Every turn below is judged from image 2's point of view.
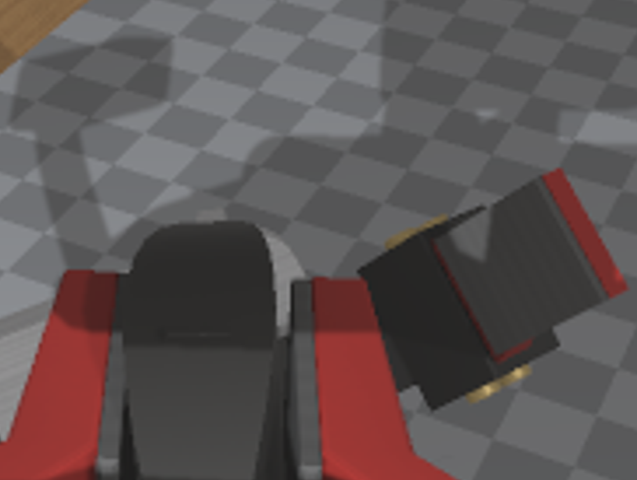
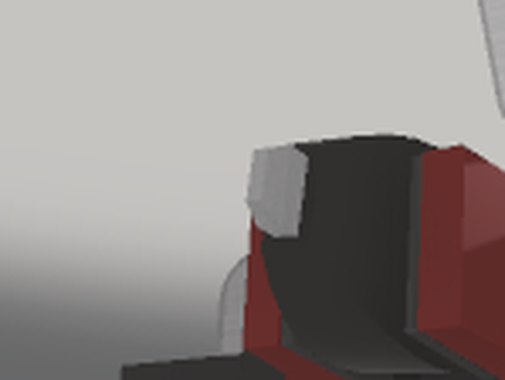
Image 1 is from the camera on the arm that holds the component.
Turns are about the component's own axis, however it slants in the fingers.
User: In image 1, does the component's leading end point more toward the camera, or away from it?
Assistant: Away
